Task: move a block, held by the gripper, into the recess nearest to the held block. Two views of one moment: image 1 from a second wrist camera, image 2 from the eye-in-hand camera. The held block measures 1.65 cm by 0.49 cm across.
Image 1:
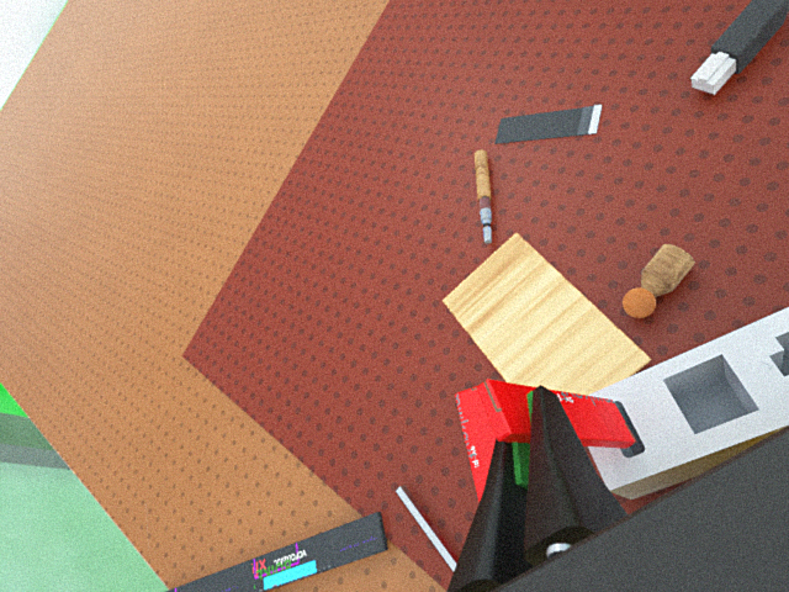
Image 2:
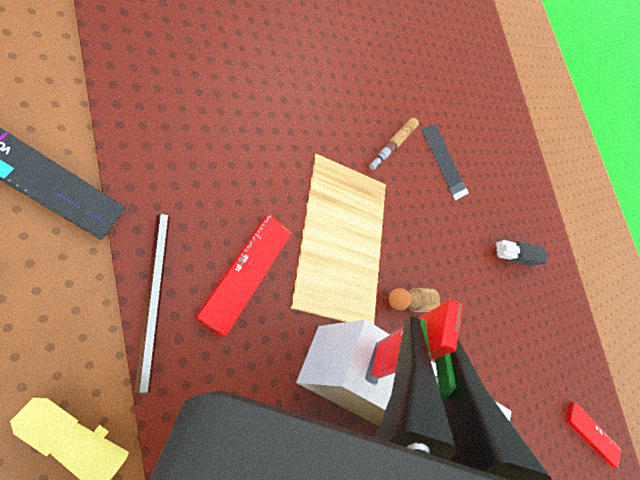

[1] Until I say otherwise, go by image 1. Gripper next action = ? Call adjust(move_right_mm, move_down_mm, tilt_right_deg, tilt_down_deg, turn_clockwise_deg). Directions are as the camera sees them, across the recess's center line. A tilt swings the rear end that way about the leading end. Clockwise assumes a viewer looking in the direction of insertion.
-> adjust(0.6, 1.6, 19, -4, 3)
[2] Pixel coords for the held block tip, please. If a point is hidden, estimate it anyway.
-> (619, 423)
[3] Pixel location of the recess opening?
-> (622, 428)
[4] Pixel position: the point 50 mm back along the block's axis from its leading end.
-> (529, 413)
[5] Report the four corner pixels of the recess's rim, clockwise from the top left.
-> (599, 407), (619, 399), (647, 451), (625, 459)
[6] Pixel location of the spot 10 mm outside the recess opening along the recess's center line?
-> (616, 423)
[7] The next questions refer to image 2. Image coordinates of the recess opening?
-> (376, 363)
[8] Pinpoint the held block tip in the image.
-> (379, 359)
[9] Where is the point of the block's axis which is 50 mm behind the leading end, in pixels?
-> (429, 335)
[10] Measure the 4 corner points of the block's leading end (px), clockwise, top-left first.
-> (379, 342), (386, 345), (379, 377), (371, 374)
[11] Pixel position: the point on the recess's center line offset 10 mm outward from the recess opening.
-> (390, 363)
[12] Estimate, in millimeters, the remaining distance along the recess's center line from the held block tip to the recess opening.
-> 1 mm
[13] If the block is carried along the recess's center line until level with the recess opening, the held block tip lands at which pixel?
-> (377, 359)
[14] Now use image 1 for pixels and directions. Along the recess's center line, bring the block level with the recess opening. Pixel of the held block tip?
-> (620, 424)
